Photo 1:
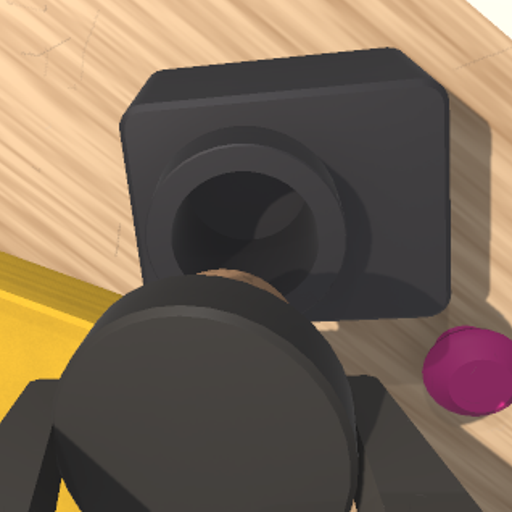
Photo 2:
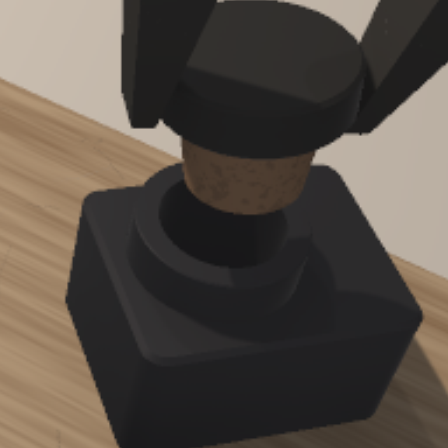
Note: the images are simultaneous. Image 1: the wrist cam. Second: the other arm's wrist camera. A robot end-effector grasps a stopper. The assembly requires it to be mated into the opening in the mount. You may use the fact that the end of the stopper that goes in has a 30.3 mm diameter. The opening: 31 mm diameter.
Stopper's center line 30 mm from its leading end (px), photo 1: (198, 445)
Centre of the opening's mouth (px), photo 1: (244, 240)
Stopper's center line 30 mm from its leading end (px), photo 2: (257, 60)

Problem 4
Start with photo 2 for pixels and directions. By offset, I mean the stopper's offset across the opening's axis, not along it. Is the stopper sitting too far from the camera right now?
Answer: No

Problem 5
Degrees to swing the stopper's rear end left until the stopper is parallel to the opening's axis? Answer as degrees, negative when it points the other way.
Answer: -8

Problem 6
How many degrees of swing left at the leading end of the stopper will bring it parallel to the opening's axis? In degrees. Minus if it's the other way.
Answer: 8
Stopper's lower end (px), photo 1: (228, 336)

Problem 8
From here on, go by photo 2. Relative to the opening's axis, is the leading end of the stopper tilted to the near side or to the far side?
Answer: Near side

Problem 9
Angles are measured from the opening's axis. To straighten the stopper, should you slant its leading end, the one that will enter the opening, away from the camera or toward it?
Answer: away
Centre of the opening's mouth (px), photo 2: (223, 219)
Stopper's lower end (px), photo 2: (243, 175)
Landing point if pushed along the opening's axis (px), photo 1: (232, 274)
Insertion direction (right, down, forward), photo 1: [0.12, -0.29, 0.95]
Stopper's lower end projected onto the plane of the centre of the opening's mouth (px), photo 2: (222, 245)
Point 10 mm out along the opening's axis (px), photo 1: (243, 263)

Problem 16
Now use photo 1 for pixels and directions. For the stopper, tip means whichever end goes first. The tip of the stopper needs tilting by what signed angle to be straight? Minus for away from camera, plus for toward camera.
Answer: +6°

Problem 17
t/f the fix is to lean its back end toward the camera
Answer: false

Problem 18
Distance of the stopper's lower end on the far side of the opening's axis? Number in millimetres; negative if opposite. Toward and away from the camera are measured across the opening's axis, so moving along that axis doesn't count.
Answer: 8.2

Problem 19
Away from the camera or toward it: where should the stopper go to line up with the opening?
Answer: Toward it
